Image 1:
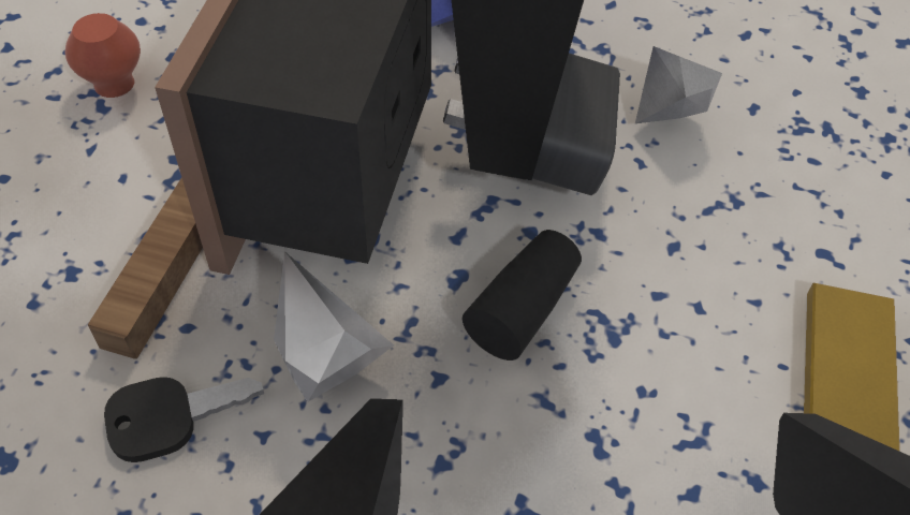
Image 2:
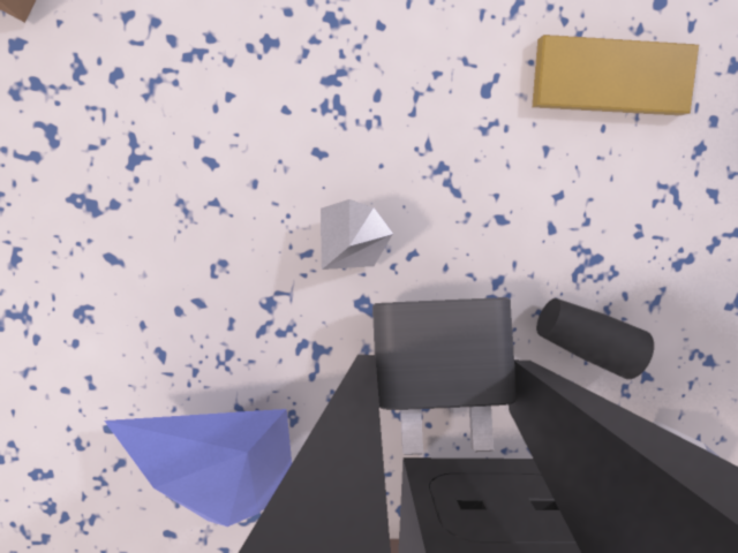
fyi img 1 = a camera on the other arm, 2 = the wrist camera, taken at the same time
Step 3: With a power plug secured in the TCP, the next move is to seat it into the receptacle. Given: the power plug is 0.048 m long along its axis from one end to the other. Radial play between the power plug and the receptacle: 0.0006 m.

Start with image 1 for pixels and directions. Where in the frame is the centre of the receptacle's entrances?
[406, 79]

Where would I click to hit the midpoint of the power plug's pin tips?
[451, 85]

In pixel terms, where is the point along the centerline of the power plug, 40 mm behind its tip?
[581, 123]

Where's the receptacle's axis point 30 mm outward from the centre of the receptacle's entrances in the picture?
[515, 99]

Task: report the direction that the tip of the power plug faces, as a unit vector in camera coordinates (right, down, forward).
[-0.96, -0.27, -0.10]

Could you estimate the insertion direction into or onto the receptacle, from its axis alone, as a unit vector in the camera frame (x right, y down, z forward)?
[-0.97, -0.19, 0.12]

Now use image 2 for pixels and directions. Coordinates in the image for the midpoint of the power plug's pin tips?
[447, 451]

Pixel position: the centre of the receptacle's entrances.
[508, 504]

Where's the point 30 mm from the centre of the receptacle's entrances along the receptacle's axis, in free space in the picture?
[516, 406]

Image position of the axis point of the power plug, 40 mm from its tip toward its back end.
[440, 324]

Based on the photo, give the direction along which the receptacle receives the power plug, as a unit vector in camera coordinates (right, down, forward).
[-0.04, 0.99, 0.15]

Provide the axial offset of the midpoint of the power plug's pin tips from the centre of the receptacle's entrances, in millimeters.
9.0 mm

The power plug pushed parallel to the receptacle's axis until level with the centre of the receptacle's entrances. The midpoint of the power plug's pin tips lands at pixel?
[446, 478]

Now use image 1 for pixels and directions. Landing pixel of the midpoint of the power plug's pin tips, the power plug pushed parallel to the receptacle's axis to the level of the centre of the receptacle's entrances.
[421, 79]

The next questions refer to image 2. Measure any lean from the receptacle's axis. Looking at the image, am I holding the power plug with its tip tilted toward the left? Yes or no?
No

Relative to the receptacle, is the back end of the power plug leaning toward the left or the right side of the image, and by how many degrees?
Toward the left side, 7 degrees

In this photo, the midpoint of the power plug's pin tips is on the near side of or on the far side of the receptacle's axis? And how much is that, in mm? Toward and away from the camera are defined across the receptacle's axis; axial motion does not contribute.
far side, 9.3 mm

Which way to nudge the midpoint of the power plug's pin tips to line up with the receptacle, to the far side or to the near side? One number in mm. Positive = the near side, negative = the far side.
9.3

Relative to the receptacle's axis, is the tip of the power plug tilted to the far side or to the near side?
near side

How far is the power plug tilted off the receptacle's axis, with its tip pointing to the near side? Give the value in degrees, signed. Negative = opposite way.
11

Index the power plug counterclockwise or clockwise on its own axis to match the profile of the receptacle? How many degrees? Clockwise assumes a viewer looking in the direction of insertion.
counterclockwise, 3 degrees

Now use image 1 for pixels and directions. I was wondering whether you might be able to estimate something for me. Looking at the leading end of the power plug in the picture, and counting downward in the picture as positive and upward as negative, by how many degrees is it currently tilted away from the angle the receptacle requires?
-6°

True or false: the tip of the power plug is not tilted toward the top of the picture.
False
